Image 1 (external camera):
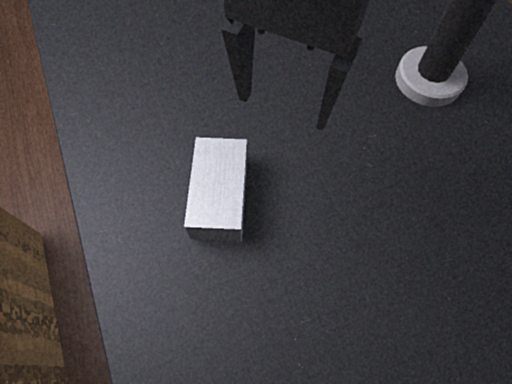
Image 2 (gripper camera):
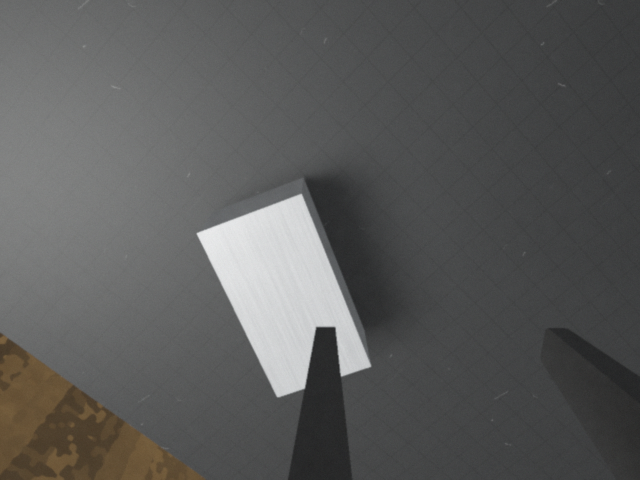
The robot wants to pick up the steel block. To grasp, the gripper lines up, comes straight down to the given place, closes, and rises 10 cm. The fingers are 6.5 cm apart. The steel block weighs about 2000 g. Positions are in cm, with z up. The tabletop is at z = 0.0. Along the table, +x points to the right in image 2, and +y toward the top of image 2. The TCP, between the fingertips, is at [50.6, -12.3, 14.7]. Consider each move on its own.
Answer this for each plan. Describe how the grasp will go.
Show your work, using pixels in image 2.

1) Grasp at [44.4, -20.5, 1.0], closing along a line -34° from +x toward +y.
Open fingertips: [234, 317] and [321, 366]
Their height above the table: 1.0 cm
Way in: clear.
The fingers overlap it by 3.2 cm from their tips.
They meet a corner or a slope.
That's too steep for friction to hold.
Answer: It slips out as the fingers close.

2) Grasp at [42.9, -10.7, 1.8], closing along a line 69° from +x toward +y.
Open fingertips: [228, 247] and [264, 139]
Their height above the table: 1.8 cm
Way in: a finger hits the steel block at [214, 268].
Answer: A finger hits the steel block on the way in.
